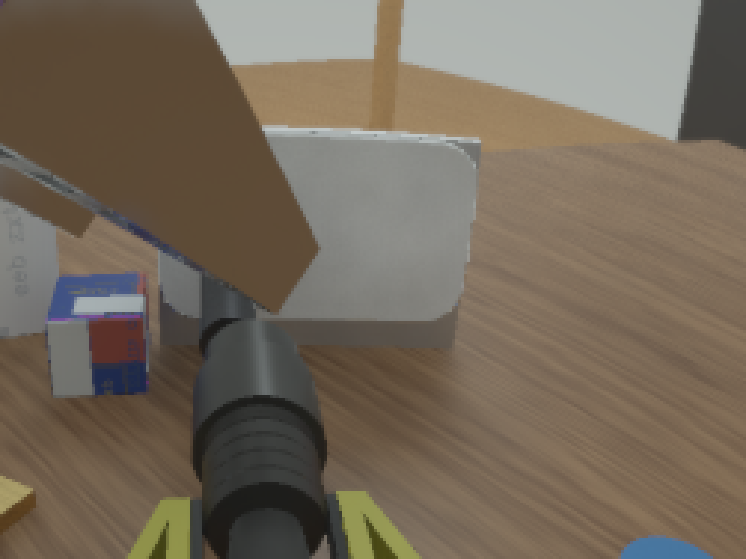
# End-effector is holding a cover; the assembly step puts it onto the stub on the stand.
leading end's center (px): [251, 362]
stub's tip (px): [229, 344]
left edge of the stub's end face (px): [199, 346]
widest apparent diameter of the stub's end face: 59 px
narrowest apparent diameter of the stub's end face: 52 px
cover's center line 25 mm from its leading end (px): [256, 420]
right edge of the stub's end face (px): [258, 342]
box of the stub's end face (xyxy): [199, 317, 258, 369]
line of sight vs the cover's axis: 28°
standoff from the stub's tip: 9.8 mm
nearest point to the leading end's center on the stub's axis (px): [230, 363]
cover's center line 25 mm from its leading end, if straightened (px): [257, 420]
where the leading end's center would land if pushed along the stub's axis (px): [249, 343]
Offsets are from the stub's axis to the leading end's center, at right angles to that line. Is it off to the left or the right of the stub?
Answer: right
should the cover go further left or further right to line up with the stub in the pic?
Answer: further left
